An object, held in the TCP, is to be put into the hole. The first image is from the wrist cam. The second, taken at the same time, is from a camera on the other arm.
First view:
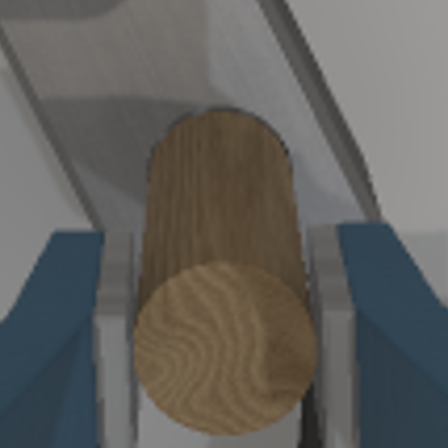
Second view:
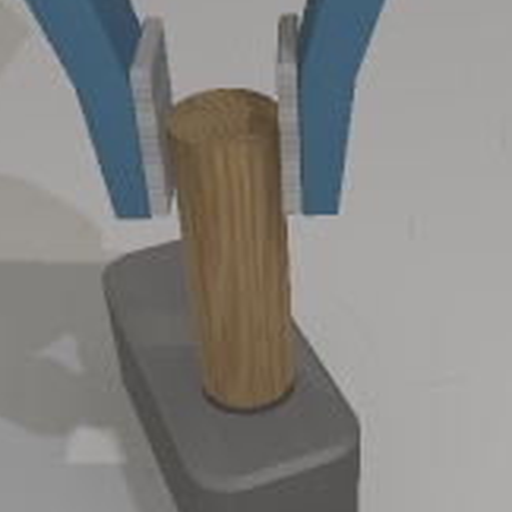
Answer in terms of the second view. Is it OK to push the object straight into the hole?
Yes. It's lined up and straight, so push it straight in.
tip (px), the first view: [220, 180]
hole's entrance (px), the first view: [219, 175]
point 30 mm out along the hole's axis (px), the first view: [225, 284]
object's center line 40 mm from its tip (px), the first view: [224, 337]
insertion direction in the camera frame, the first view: [0.06, -0.15, 0.99]
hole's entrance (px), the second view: [248, 381]
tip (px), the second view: [247, 374]
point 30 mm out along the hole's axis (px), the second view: [233, 214]
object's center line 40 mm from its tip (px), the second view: [225, 135]
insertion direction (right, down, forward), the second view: [0.05, 0.72, 0.69]
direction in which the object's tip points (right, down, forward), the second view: [0.05, 0.72, 0.69]
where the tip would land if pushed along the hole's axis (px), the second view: [248, 381]
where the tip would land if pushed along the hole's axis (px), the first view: [219, 175]

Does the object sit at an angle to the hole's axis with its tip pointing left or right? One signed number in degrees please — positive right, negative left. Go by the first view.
0

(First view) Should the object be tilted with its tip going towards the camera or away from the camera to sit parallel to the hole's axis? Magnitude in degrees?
0°
